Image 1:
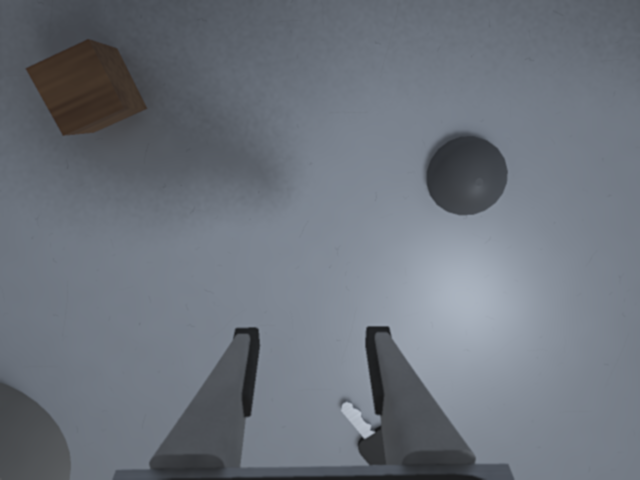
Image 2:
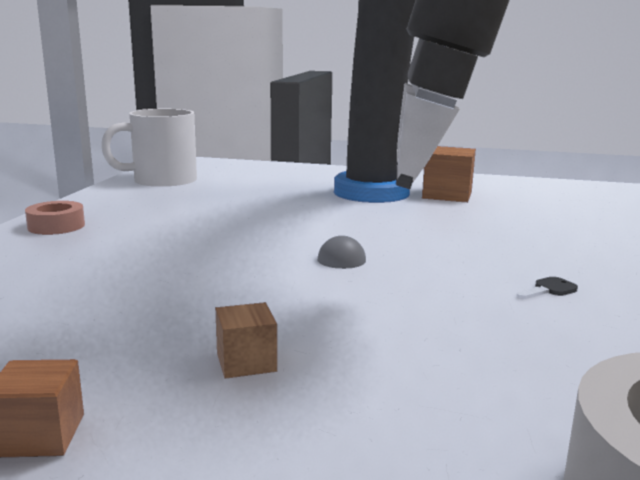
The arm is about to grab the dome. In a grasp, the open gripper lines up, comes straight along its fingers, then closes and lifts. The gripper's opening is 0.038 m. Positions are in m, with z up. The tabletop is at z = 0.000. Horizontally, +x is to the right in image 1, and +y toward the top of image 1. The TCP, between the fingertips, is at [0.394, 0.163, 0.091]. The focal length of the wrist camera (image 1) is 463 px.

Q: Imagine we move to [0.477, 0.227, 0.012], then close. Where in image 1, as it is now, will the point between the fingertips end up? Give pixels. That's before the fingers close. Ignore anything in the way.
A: [479, 142]

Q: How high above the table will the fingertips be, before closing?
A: 0.012 m

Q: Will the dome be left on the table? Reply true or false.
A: true

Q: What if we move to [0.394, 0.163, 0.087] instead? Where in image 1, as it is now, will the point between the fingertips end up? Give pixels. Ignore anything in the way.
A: [312, 330]

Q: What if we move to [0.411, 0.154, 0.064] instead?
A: [351, 324]

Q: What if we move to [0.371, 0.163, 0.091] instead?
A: [247, 337]

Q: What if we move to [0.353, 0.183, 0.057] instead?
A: [213, 255]
